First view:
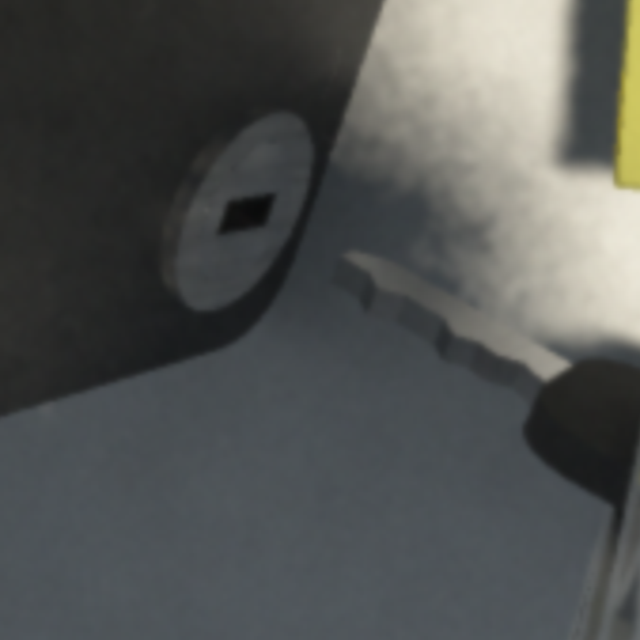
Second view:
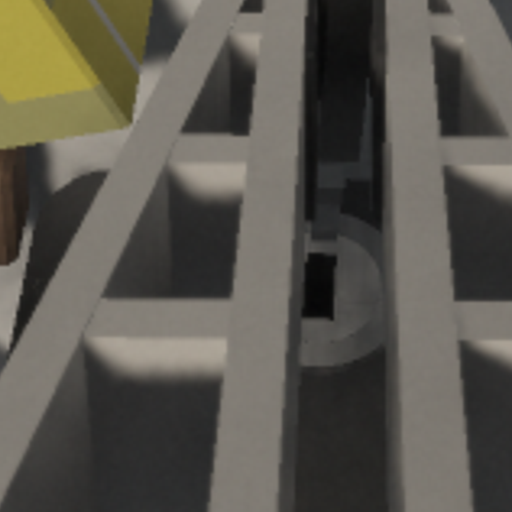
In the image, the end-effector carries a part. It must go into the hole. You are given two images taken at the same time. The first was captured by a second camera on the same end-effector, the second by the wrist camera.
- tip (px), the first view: (341, 266)
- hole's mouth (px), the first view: (246, 213)
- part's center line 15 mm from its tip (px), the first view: (488, 351)
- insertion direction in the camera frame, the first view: [-0.87, -0.47, 0.15]
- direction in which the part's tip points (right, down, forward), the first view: [-0.86, -0.50, 0.10]
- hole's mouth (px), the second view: (319, 286)
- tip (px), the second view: (324, 232)
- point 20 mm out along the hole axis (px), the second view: (320, 178)
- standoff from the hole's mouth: 9.6 mm
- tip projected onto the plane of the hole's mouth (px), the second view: (323, 281)
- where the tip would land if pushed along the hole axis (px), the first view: (249, 216)
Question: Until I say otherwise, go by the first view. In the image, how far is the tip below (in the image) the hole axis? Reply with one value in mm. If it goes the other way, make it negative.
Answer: 0.2
